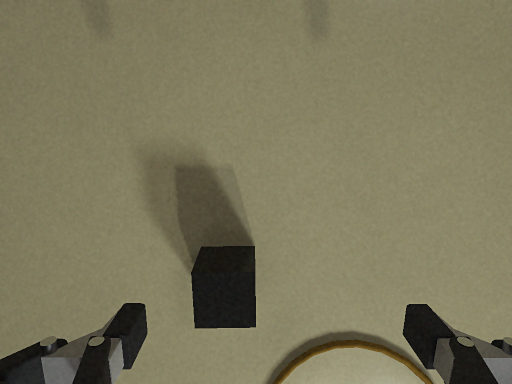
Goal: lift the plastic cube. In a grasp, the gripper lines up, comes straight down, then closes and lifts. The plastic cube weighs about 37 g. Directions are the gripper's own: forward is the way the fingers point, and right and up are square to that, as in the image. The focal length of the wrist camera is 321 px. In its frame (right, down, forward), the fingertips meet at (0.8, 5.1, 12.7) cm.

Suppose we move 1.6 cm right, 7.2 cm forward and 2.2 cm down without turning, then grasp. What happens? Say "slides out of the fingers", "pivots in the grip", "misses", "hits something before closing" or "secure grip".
hits something before closing

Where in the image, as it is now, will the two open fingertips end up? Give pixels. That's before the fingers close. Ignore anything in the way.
(211, 279) and (373, 279)

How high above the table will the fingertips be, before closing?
0.9 cm

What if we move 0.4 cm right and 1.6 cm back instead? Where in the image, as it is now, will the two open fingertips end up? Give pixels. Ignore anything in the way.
(144, 348) and (438, 349)

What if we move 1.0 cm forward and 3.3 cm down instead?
(158, 368) and (384, 368)

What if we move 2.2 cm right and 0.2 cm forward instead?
(203, 316) and (455, 316)

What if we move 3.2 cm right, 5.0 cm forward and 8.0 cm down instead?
(236, 382) and (403, 382)

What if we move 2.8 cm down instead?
(151, 379) and (395, 378)

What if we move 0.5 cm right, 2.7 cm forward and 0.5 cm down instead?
(175, 293) and (387, 293)

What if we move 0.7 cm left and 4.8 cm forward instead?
(162, 263) and (350, 264)
